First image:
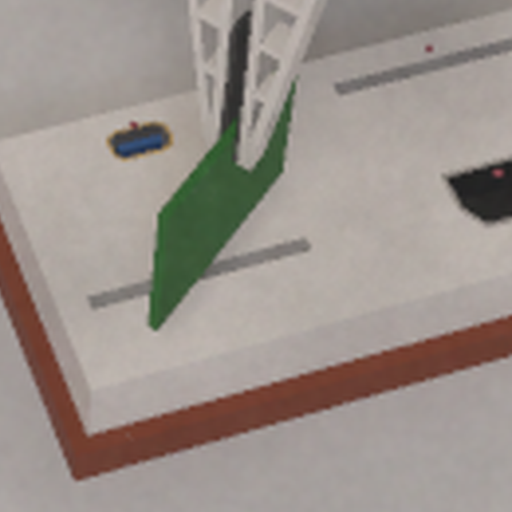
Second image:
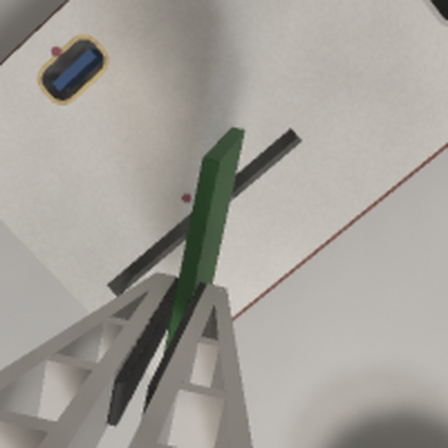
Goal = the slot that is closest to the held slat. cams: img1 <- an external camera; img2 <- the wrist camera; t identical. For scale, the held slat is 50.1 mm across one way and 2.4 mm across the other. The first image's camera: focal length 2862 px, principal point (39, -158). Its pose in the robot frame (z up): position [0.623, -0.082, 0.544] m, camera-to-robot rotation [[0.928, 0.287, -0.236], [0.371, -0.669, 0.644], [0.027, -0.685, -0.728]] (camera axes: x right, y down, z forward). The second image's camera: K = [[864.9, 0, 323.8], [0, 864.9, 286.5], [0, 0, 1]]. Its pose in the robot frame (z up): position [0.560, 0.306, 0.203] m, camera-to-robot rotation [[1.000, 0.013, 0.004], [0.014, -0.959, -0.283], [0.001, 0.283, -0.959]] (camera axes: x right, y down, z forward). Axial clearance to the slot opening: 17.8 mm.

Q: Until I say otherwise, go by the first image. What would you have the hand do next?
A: Turn the held slat 37° clockwise, as seen from its tail end. Move the held slat 2.8 mm left and 5.6 mm away from the camera. Then guide it straight in.

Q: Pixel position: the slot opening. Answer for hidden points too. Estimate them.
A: (200, 273)

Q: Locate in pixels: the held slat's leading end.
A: (216, 248)

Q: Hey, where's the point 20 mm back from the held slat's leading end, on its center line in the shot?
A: (223, 191)

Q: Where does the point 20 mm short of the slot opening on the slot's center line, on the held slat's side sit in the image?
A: (206, 218)

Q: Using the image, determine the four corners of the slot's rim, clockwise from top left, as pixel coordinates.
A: (86, 296), (306, 237), (312, 249), (91, 310)

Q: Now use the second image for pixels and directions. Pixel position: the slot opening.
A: (201, 214)

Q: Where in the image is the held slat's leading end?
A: (211, 259)

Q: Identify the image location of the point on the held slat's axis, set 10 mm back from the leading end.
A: (204, 273)

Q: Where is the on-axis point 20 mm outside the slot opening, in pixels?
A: (187, 236)

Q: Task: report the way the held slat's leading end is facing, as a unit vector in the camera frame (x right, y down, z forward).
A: [0.00, -0.28, 0.96]

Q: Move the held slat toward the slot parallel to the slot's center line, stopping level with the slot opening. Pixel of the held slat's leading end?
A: (222, 237)

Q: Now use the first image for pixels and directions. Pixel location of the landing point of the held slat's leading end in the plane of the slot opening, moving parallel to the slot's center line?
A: (210, 296)
